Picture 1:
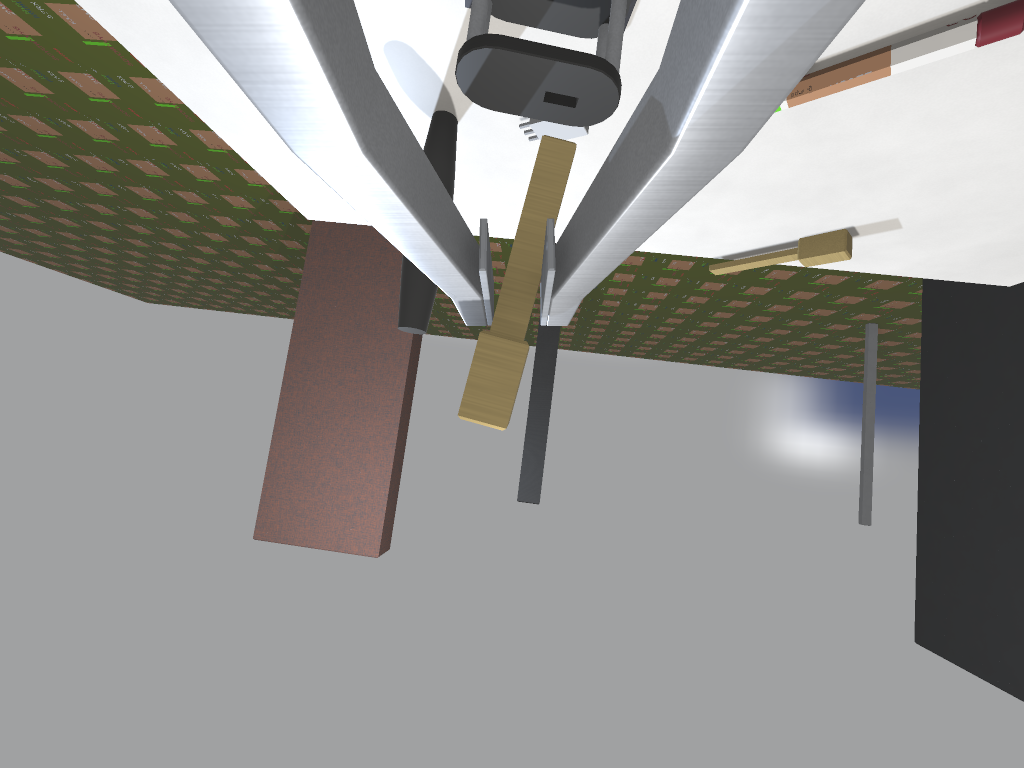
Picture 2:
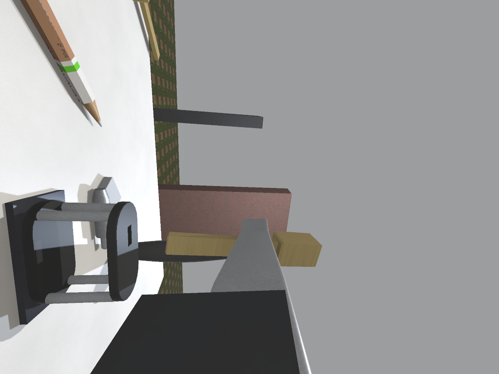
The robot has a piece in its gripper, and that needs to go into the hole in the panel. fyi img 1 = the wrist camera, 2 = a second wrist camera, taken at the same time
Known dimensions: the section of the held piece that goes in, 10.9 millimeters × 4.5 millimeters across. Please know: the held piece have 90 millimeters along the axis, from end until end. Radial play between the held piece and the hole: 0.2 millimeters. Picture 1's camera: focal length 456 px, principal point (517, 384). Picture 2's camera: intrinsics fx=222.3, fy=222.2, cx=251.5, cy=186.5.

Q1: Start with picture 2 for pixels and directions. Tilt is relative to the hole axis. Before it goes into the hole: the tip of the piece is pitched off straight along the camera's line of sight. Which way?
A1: Toward the lens

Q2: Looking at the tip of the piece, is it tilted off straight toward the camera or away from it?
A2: Toward

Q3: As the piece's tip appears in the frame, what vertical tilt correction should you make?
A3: Tip tilted down

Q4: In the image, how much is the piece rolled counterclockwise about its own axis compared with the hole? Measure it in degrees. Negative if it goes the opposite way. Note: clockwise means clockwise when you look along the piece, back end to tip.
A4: 7

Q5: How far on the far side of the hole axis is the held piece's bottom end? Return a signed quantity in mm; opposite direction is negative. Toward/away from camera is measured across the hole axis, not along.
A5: -9.5

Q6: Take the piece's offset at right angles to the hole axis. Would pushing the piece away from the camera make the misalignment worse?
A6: No
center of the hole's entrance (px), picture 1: (560, 99)
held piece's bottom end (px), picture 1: (559, 141)
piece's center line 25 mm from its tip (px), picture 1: (538, 220)
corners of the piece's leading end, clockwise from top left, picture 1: (545, 135), (574, 142), (574, 147), (545, 139)
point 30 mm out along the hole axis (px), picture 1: (550, 183)
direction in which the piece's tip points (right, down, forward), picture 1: [0.26, -0.96, -0.04]
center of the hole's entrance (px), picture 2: (129, 235)
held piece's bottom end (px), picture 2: (166, 243)
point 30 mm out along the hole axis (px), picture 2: (185, 235)
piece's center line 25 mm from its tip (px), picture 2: (213, 245)
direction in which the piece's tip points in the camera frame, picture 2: [-0.94, -0.13, -0.31]
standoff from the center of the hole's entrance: 22.0 mm
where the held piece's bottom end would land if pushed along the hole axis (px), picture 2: (121, 243)
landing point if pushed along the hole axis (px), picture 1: (567, 76)
